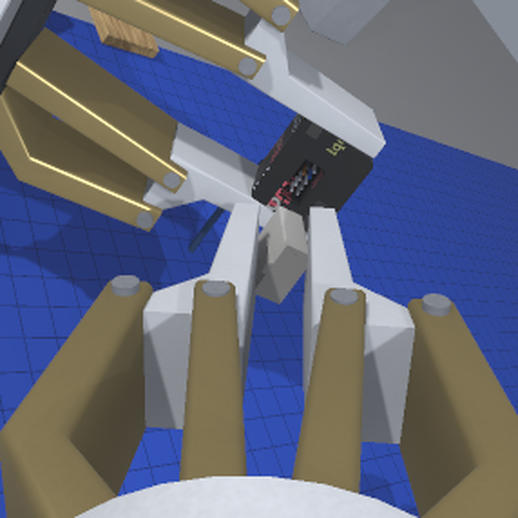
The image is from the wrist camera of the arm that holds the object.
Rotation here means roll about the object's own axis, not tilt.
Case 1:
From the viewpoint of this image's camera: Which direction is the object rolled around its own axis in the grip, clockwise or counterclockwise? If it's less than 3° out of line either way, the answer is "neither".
clockwise
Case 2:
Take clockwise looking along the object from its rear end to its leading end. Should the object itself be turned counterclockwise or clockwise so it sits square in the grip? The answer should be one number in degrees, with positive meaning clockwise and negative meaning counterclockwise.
-29
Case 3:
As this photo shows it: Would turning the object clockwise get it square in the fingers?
no
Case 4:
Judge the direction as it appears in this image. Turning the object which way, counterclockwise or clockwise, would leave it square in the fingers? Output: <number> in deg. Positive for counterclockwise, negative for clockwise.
29
